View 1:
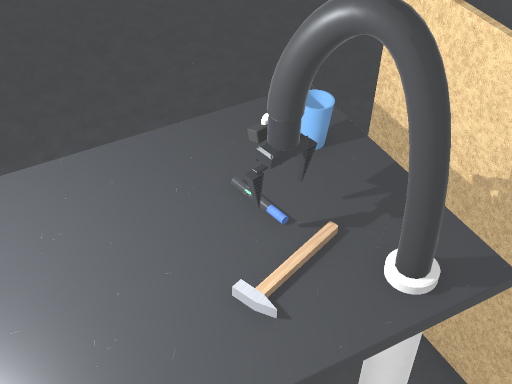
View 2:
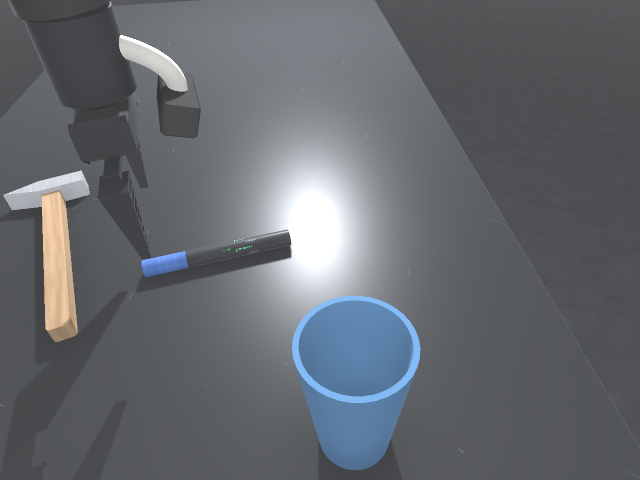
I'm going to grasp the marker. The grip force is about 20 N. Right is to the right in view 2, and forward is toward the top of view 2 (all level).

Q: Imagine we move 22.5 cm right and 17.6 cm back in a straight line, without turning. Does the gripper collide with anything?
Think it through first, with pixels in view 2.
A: Path of the gripper's tip: [145, 219] to [446, 400]
Height above the table: 6.2 cm to 6.2 cm
After 14.8 cm, a finger hits the cup at [299, 324].
Answer: Yes.
